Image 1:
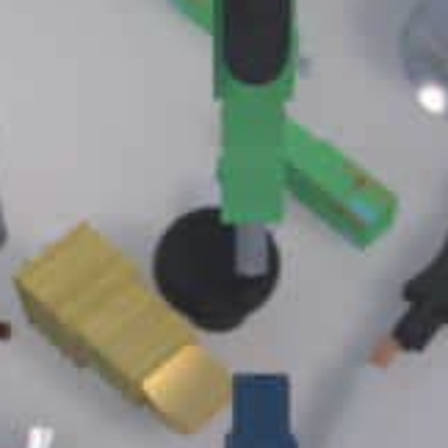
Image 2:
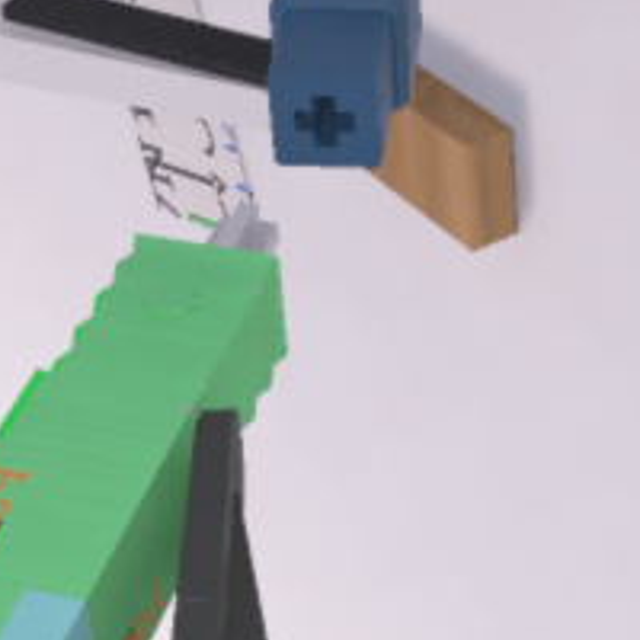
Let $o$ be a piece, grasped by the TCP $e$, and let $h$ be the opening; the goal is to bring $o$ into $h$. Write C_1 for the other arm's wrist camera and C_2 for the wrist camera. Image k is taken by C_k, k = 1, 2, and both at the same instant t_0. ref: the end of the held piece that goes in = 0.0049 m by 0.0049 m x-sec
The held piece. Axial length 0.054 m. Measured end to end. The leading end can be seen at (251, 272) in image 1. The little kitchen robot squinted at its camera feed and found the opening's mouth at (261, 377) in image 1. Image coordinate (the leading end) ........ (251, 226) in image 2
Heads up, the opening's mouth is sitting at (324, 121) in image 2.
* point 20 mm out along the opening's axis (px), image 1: (262, 260)
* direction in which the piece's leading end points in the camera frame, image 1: [0.00, 0.91, 0.41]
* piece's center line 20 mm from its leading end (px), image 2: (162, 382)
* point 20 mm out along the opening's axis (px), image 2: (293, 259)
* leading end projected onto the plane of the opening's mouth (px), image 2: (283, 102)
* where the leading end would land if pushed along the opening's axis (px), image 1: (250, 380)
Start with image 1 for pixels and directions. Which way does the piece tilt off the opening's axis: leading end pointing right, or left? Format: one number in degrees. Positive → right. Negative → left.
0
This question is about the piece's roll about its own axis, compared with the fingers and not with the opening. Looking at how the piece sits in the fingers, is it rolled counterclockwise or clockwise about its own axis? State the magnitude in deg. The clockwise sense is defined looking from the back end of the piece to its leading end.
0°
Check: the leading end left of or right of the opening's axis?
left
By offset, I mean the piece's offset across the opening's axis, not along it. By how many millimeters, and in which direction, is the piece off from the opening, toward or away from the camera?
3.6 mm toward the camera
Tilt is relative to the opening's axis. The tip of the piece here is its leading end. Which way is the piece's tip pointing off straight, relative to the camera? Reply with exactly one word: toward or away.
away
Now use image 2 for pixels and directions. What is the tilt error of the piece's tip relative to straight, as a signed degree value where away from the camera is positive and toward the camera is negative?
-3°
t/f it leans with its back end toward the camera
false
